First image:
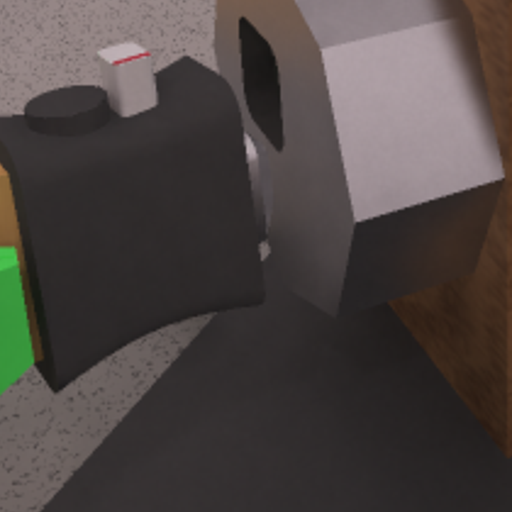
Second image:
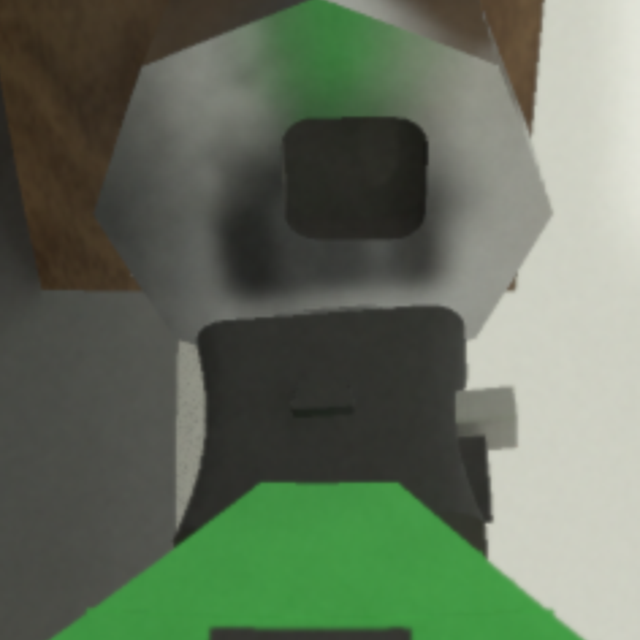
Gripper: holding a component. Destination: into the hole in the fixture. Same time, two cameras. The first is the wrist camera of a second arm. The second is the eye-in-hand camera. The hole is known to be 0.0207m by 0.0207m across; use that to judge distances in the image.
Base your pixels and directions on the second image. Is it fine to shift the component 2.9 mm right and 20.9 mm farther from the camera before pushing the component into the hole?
No. That move goes the wrong way. Swing the component's back end 9° closer to the camera, pivoting on its tip. Twist it 6° clockwise, as seen from its back end. Move the component 2.9 mm right and 20.9 mm closer to the camera. Then push it straight in.
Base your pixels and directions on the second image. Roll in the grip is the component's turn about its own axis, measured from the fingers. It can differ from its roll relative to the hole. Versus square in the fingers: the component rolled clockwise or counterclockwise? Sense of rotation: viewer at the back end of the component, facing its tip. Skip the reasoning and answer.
counterclockwise
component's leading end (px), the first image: [255, 166]
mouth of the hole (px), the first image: [260, 83]
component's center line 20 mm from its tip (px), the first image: [137, 209]
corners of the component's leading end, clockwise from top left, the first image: [235, 126], [266, 146], [275, 209], [244, 186]
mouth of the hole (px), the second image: [354, 180]
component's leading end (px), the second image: [334, 331]
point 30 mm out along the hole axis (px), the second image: [356, 315]
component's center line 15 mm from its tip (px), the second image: [334, 413]
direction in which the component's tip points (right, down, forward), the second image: [-0.03, -0.62, 0.78]
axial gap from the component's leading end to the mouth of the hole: 8.7 mm
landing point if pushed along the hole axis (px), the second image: [334, 295]
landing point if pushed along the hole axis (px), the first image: [305, 153]
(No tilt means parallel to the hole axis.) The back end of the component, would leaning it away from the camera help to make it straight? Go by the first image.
Yes
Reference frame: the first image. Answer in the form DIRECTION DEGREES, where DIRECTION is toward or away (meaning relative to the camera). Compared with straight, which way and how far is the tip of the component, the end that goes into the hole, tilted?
away 7
